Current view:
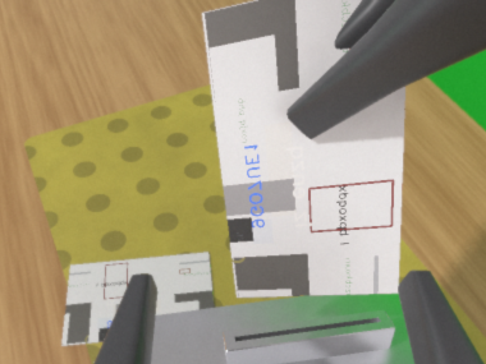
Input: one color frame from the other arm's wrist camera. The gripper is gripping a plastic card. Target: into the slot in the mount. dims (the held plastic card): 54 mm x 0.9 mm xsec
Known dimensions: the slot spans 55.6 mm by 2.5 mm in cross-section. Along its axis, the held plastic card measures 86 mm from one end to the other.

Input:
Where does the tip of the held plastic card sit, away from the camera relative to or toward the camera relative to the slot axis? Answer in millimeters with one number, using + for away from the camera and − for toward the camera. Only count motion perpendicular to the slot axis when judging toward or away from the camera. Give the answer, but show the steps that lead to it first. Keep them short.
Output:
Tip at (313, 295), slot at (308, 329)
Gap along the axis ≈ 17.8 mm
Pushed straight in, it lands at (309, 332)
Its miss has a component of 2.7 px toward the camera
Scale that way ≈ 1.87 px/mm
Offset = 2.7 / 1.87 = 1.4 mm
Final answer: -1.4

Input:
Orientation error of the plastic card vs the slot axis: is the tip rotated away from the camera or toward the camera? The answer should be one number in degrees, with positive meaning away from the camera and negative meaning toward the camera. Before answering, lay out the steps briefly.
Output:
If it were straight, the plastic card would be seen about 51° from end-on
It's seen about 70° from end-on
Its back end leans 70 - 51 = 19° away from the camera, so its tip points toward the camera
Final answer: -19

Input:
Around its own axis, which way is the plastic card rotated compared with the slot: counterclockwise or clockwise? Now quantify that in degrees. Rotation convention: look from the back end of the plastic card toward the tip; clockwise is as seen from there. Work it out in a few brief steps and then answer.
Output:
Across its tip, its midline runs from (240, 297) to (393, 293)
Matched to the slot, that would run from (239, 306) to (385, 284)
So it's rolled about 19° clockwise
Final answer: clockwise, 19°

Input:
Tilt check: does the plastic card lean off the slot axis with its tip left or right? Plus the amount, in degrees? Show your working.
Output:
Tip at (313, 295)
50 mm back along its center line: (305, 137)
If it were straight, that would be at (327, 146)
The difference has a component of 23.7 px left
At about 3.67 px/mm, that's 23.7 / 3.67 = 6.5 mm
Its back end leans asin(6.5 / 50) = 7° that way, so its tip points right
Final answer: right, 7°

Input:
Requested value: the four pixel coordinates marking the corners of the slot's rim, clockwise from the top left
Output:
(234, 336), (378, 317), (381, 321), (235, 341)

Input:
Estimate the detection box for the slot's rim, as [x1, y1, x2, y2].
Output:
[234, 317, 381, 341]
